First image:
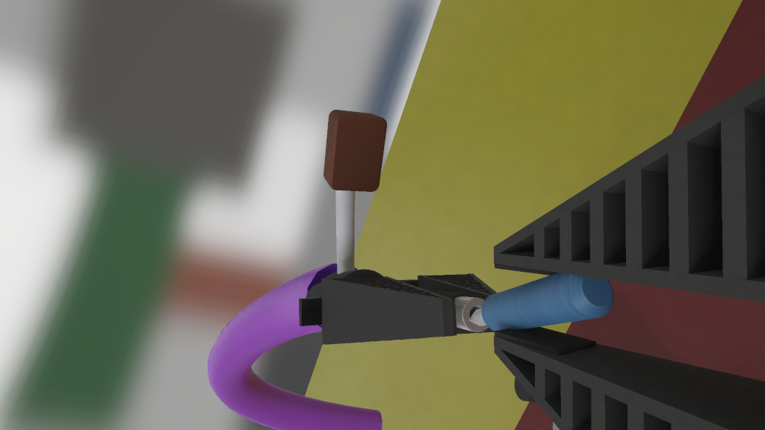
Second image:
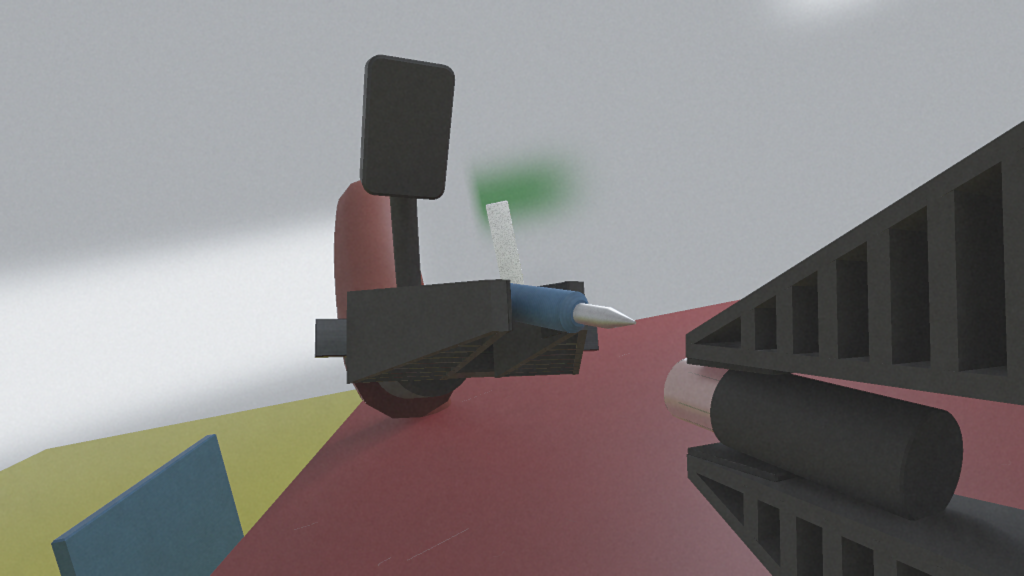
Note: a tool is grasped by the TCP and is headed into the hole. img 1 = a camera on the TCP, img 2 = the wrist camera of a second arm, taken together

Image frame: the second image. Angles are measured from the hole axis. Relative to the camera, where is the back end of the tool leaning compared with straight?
Toward the camera
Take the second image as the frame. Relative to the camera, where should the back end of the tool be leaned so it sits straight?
Away from the camera
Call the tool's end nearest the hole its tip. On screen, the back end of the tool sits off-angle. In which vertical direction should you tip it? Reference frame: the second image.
Up
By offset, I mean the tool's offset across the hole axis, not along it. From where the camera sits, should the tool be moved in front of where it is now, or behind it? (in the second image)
behind
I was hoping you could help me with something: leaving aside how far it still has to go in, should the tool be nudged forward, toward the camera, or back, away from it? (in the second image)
back
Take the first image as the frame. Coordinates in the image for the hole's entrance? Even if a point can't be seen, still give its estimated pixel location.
[477, 314]
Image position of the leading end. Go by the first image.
[470, 320]
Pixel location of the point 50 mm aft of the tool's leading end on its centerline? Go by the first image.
[563, 297]
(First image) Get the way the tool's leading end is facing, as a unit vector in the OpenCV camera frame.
[-0.23, 0.34, 0.91]
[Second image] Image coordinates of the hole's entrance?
[685, 388]
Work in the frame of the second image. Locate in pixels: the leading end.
[635, 322]
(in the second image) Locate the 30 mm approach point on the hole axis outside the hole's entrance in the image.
[599, 360]
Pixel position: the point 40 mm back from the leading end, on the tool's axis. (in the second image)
[525, 303]
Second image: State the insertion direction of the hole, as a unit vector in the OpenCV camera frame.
[0.47, 0.08, -0.88]
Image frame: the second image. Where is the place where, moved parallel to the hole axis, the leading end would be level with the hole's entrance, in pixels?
[688, 333]
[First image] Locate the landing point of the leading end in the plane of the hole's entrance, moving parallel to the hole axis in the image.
[449, 316]
